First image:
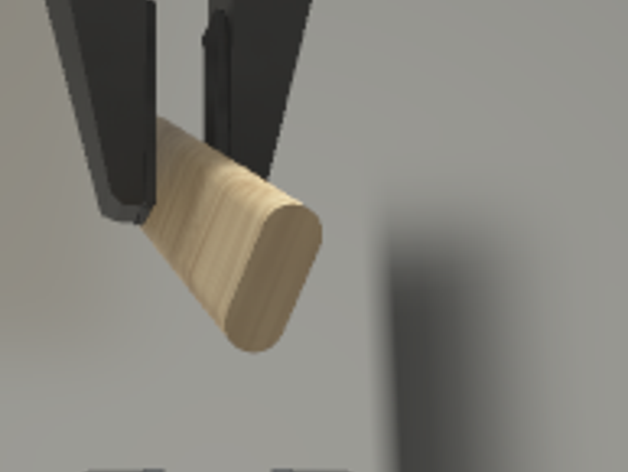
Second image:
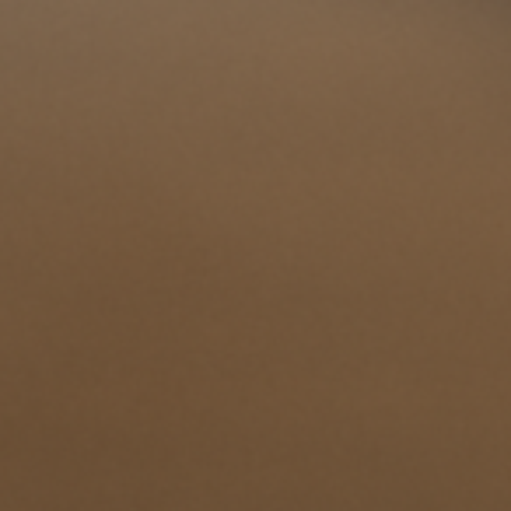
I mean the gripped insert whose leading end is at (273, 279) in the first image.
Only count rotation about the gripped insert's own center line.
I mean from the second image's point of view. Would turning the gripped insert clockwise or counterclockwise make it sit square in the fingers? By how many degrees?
15° clockwise
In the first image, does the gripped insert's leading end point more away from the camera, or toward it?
toward
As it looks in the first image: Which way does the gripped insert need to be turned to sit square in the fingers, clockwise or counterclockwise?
counterclockwise
